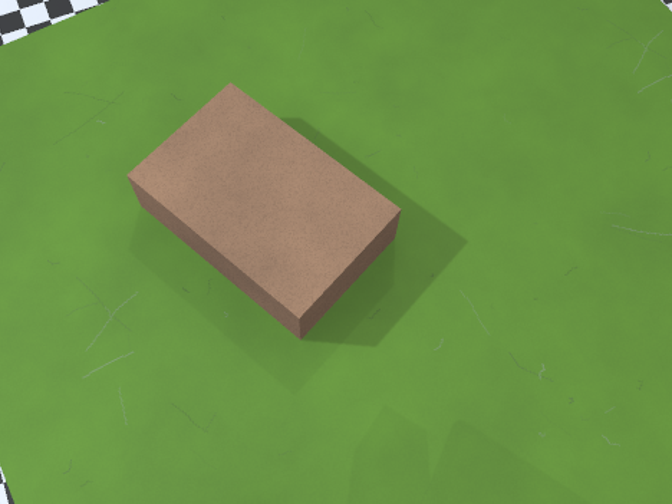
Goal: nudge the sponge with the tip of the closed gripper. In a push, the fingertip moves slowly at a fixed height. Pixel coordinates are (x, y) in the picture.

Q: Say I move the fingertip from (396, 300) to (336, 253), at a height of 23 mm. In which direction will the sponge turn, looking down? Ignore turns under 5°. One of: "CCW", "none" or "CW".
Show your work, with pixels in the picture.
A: In the picture, it goes mostly left.
The center of mass is at (264, 207). Projected to the push's height, it's at (263, 198).
The push's line passes through the center of mass.
Pushing left, through the center of mass, slides it with almost no turn.
Answer: none
